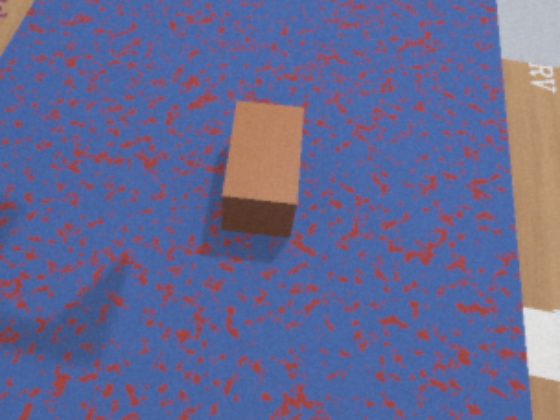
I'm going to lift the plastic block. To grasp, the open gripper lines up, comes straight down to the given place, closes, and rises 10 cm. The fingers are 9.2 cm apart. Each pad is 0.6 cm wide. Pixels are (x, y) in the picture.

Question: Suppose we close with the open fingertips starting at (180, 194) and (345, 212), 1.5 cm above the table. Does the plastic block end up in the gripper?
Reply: Yes
